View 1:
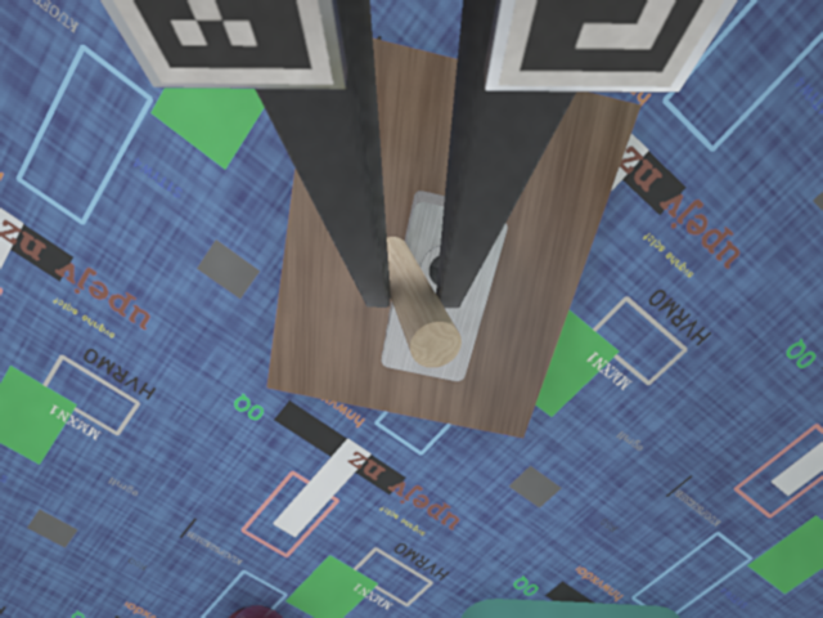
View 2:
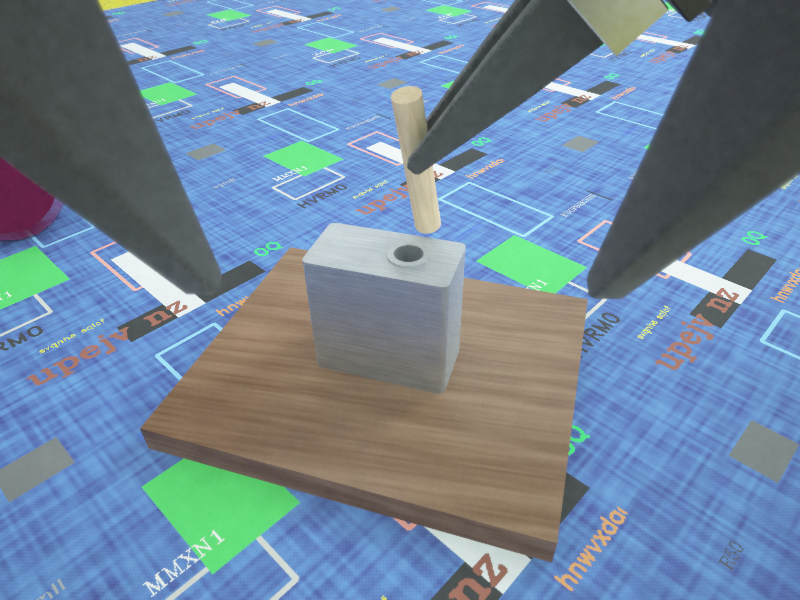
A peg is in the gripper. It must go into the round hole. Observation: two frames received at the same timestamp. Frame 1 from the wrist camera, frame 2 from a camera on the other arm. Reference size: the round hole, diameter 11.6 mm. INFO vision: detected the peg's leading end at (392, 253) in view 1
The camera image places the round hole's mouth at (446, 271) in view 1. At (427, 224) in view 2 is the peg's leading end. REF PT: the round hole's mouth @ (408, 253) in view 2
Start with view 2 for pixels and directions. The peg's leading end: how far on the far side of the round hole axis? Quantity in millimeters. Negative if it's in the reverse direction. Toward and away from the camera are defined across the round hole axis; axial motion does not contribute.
+17.1
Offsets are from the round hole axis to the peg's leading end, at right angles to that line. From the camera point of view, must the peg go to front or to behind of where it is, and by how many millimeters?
To front, 17.1 mm
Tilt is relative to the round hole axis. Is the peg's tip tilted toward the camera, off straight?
No.
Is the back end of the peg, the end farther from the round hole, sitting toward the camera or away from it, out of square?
Toward the camera
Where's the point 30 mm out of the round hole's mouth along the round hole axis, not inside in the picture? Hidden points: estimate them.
(408, 183)
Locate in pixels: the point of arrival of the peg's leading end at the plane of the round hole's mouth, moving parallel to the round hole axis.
(427, 229)
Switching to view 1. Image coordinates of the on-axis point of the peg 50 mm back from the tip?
(426, 325)
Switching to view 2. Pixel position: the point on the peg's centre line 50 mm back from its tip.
(410, 117)
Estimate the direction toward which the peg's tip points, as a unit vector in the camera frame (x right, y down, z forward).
[0.16, 0.65, 0.75]
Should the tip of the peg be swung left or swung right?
It should be swung left.
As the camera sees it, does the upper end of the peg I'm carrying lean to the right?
No
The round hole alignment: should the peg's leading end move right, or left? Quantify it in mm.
Left, 7.6 mm
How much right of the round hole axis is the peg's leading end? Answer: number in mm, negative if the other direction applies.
+7.6
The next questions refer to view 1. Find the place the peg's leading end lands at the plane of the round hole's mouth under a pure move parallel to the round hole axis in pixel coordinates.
(392, 251)
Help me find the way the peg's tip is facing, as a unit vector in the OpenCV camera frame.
[-0.19, -0.43, 0.88]
